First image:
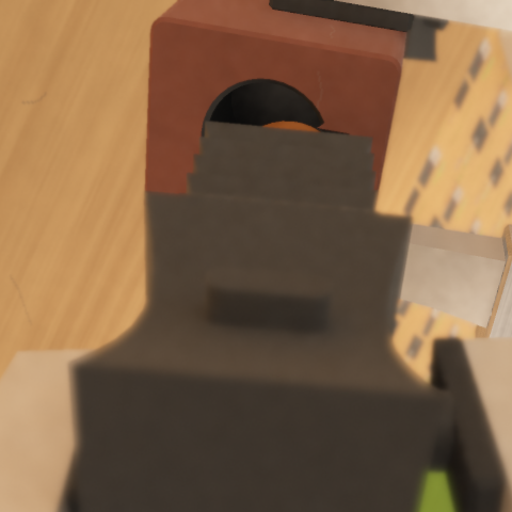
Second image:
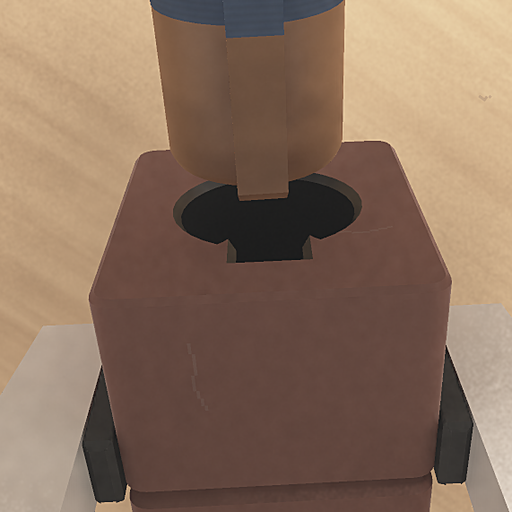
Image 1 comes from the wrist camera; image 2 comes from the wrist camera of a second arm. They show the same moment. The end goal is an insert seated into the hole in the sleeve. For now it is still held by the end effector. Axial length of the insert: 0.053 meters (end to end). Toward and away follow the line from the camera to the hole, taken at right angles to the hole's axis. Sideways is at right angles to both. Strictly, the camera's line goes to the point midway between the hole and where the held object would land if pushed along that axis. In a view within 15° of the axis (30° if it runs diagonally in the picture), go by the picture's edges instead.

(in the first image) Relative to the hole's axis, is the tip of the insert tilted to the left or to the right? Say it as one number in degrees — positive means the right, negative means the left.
-5
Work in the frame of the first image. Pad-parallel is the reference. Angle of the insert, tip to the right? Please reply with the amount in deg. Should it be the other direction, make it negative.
3
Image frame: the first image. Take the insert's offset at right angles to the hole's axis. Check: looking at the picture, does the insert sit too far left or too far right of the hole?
Too far right
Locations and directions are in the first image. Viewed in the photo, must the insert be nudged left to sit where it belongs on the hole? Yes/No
Yes
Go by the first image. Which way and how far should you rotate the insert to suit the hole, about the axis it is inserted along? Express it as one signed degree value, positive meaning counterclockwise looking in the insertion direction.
-3°
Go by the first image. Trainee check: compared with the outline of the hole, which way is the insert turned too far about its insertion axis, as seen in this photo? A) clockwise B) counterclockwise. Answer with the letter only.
B
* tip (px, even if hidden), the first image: [287, 173]
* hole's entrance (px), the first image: [264, 144]
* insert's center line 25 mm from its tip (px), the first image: [274, 292]
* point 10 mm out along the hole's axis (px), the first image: [248, 179]
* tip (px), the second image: [256, 146]
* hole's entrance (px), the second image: [267, 204]
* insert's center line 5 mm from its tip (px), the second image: [252, 71]
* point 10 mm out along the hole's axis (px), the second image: [260, 65]
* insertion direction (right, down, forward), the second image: [0.03, 0.84, 0.55]
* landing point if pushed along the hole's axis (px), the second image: [261, 225]
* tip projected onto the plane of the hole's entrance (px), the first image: [295, 154]
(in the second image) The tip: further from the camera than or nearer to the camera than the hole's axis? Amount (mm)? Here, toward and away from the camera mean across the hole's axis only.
3.4 mm nearer
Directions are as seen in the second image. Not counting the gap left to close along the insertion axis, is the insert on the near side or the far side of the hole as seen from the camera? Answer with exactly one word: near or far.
near
